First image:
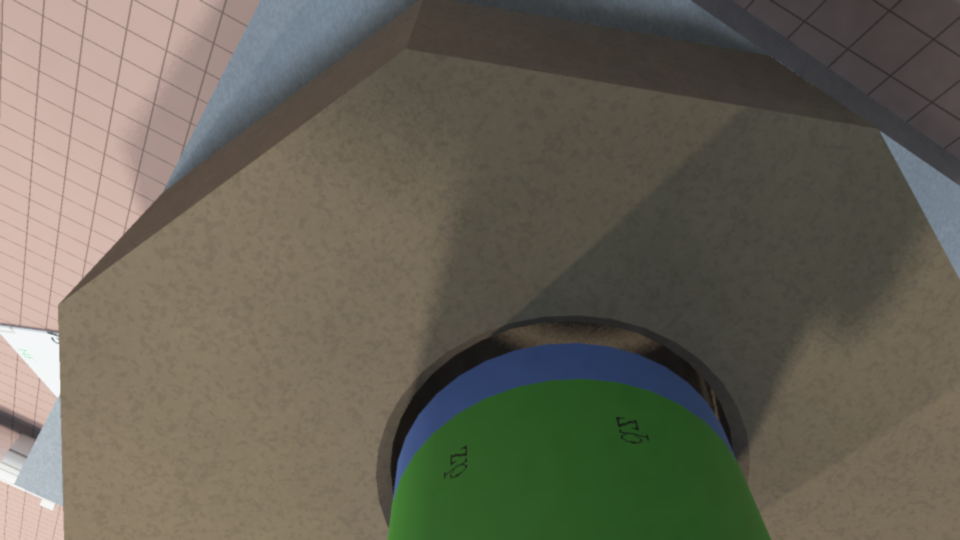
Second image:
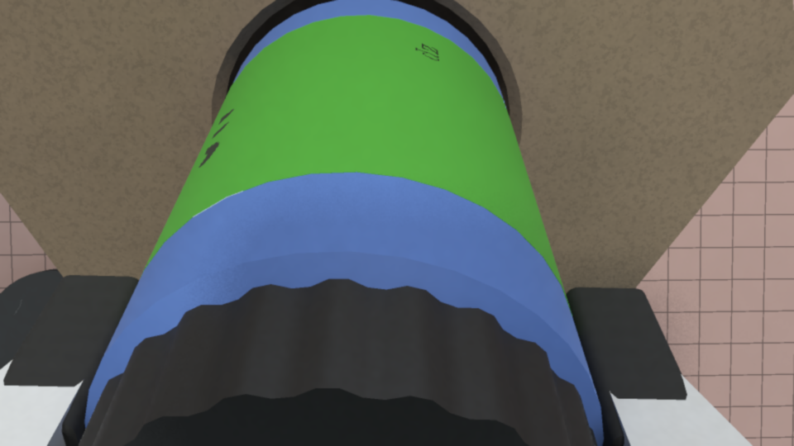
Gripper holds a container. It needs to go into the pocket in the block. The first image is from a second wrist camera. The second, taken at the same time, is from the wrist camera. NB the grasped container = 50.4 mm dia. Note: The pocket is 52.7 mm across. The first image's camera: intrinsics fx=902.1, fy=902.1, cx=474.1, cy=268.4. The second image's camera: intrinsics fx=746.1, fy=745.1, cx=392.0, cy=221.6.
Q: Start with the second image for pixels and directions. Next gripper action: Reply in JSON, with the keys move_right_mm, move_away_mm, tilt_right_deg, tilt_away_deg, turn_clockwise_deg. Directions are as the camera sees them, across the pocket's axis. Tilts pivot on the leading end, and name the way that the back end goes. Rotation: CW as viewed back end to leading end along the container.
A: {"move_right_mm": 0.0, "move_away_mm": 0.0, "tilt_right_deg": 0, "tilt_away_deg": 0, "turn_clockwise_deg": 0}
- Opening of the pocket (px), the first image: [562, 480]
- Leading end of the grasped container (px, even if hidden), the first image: [562, 481]
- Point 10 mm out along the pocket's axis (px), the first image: [568, 524]
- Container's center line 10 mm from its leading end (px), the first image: [568, 525]
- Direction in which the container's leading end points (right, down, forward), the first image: [0.00, -0.42, 0.91]
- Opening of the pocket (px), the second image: [367, 132]
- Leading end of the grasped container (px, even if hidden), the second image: [367, 132]
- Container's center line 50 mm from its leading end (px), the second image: [356, 304]
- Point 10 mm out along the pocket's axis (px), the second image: [365, 157]
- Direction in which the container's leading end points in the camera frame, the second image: [0.00, -0.54, 0.84]
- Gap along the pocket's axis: 0.2 mm
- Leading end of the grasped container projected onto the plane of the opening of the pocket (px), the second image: [367, 132]
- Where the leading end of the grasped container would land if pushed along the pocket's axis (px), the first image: [562, 480]
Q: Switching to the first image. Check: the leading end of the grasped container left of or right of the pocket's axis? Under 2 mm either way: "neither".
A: neither
